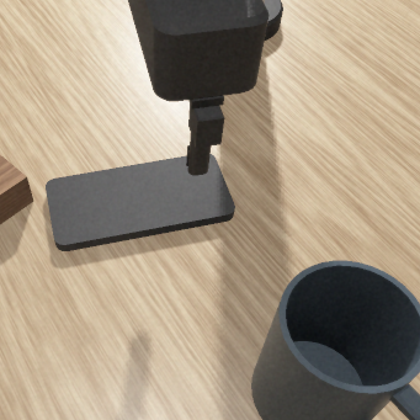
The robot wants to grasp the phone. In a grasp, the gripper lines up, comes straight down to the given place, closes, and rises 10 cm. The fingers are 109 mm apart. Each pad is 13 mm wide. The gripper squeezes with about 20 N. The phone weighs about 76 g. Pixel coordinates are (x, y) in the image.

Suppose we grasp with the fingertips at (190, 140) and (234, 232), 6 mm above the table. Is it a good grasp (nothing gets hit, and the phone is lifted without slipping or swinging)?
Yes.
